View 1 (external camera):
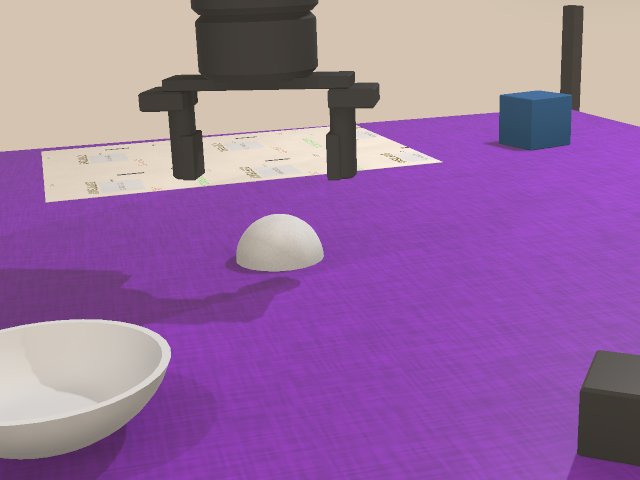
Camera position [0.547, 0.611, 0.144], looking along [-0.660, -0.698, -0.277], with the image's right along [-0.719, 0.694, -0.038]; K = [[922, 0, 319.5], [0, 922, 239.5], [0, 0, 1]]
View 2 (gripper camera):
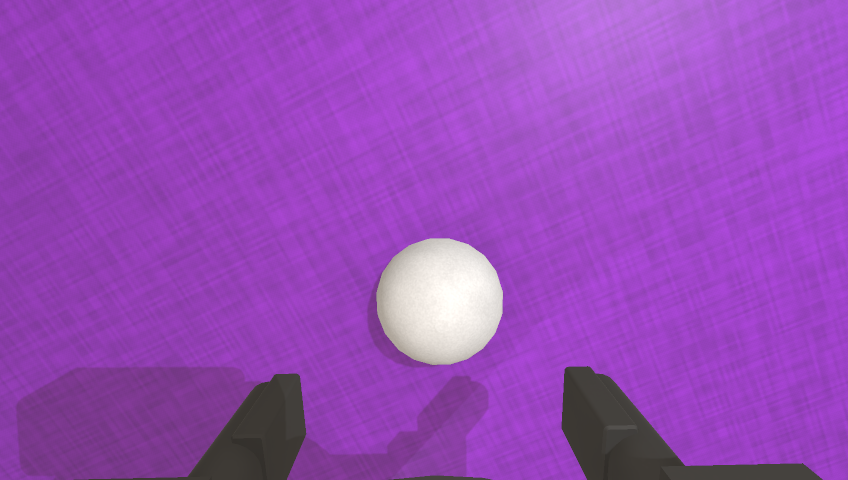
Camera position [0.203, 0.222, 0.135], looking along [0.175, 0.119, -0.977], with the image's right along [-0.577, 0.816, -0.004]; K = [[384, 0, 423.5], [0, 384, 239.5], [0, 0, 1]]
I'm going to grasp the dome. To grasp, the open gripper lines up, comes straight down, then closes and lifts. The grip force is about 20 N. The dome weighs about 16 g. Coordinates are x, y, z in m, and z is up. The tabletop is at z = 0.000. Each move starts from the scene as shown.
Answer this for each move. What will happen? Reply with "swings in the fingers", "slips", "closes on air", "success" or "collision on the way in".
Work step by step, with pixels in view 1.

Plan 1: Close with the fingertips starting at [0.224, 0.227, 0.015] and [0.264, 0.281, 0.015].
Open fingertips: [267, 214] and [278, 247]
Their height above the table: 0.015 m
Way in: clear.
The fingers overlap it by 0.008 m from their tips.
They meet a corner or a slope.
That's too steep for friction to hold.
Answer: slips

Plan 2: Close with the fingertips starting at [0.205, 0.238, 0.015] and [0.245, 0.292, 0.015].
Open fingertips: [305, 211] and [322, 243]
Their height above the table: 0.015 m
Way in: clear.
The fingers overlap it by 0.005 m from their tips.
They meet a corner or a slope.
That's too steep for friction to hold.
Answer: slips

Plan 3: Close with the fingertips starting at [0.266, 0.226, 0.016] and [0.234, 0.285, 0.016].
Open fingertips: [206, 229] and [326, 235]
Their height above the table: 0.016 m
Way in: clear.
The fingers overlap it by 0.007 m from their tips.
They meet a corner or a slope.
That's too steep for friction to hold.
Answer: slips

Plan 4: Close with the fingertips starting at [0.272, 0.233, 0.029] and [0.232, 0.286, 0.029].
Open fingertips: [203, 209] and [330, 209]
Their height above the table: 0.029 m
Way in: clear.
Between the pads: nothing. They close 0.006 m short of it.
Answer: closes on air

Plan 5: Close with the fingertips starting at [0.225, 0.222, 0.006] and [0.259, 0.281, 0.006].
Open fingertips: [261, 229] and [286, 262]
Their height above the table: 0.006 m
Way in: clear.
The fingers overlap it by 0.017 m from their tips.
Width at the pads: 0.044 m
Once gripped, the pads press on it about 20° from head-on.
Weight: about 16 g
Center of mass: [279, 241], 0.003 m horizontally from the middle of where it's gripped
The pads can hold that.
Answer: success
